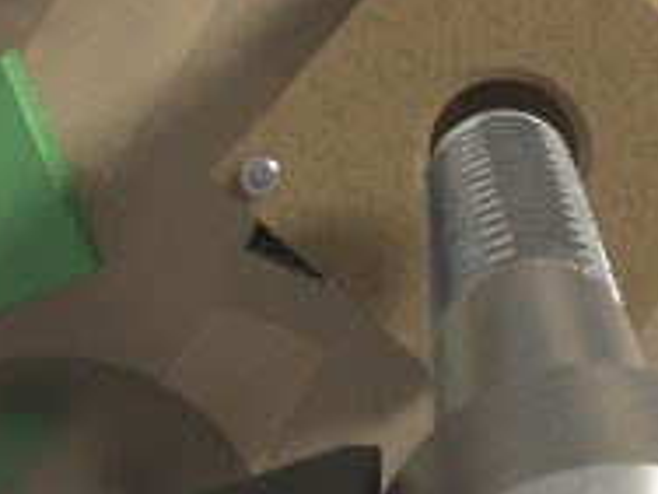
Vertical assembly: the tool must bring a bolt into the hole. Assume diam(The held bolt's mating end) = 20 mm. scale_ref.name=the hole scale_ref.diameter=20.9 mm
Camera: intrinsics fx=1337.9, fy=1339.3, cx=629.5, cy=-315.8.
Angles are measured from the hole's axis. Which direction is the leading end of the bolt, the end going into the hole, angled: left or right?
left
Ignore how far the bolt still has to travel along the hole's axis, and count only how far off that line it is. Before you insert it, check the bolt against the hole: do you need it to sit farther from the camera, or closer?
Farther
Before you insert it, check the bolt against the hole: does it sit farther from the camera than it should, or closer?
Closer
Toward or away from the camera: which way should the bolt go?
Away from the camera
